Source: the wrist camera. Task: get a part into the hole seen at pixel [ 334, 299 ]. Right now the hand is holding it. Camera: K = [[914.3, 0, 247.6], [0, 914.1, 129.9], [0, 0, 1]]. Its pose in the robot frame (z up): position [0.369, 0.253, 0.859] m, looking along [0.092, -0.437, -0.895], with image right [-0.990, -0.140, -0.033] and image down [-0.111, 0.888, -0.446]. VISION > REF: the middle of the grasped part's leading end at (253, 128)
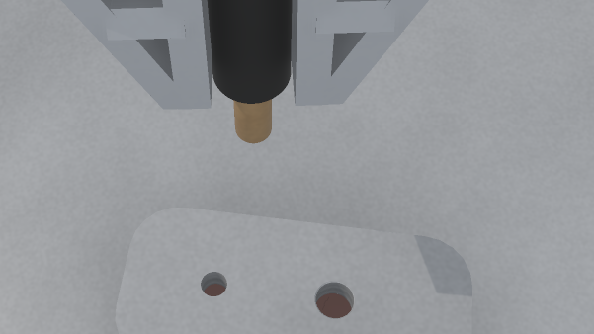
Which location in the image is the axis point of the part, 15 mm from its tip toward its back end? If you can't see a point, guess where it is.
(251, 58)
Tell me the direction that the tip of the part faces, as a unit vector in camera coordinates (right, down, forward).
[0.02, 0.52, 0.85]
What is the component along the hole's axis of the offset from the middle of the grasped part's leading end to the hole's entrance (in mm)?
21 mm
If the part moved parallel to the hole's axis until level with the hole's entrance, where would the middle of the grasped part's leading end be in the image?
(255, 203)
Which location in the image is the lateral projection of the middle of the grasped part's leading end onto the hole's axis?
(345, 235)
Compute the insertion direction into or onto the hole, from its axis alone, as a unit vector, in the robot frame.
[0.00, 0.08, -1.00]
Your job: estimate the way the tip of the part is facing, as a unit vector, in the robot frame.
[0.00, 0.08, -1.00]
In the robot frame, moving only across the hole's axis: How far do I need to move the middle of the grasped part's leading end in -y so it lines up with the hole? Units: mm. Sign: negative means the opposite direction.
-13
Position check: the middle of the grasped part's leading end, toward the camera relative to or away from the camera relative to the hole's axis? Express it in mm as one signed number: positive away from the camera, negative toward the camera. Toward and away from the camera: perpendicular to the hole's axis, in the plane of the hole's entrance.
14
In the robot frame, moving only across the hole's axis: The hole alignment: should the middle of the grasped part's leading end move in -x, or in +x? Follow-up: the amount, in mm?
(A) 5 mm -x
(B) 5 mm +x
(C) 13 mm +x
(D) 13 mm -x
D
